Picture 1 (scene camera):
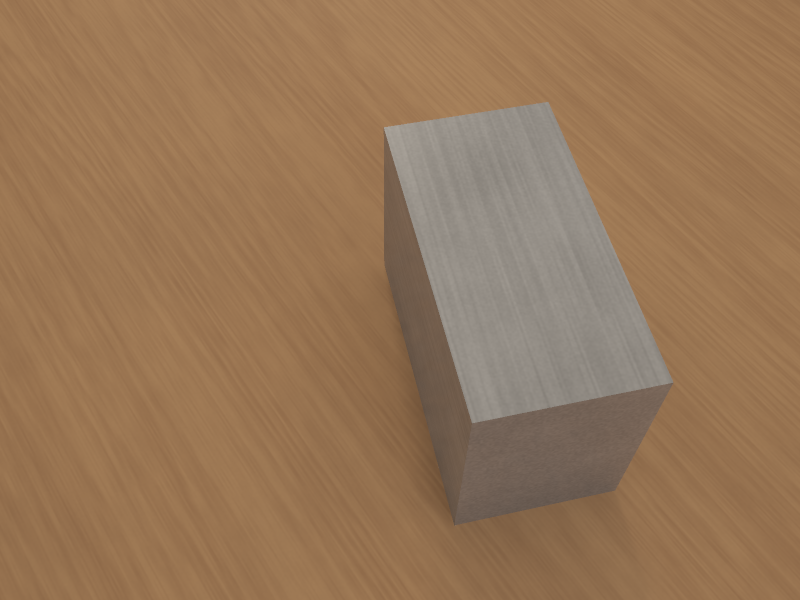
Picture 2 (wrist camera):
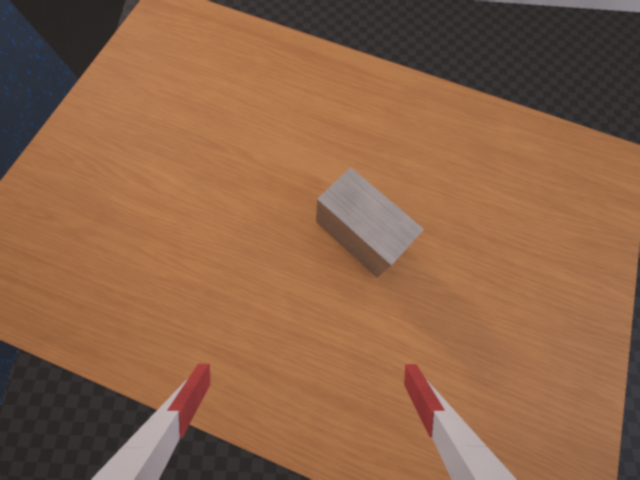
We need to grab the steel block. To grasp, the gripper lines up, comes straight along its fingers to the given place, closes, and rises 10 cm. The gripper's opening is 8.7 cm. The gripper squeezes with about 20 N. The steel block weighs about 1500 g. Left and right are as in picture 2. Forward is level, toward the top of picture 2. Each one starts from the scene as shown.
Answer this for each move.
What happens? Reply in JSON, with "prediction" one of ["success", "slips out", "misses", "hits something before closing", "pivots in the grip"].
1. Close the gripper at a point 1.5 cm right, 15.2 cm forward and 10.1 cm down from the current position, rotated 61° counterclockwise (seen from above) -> {"prediction": "slips out"}
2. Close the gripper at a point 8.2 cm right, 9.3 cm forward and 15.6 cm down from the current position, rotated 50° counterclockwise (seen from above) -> {"prediction": "hits something before closing"}
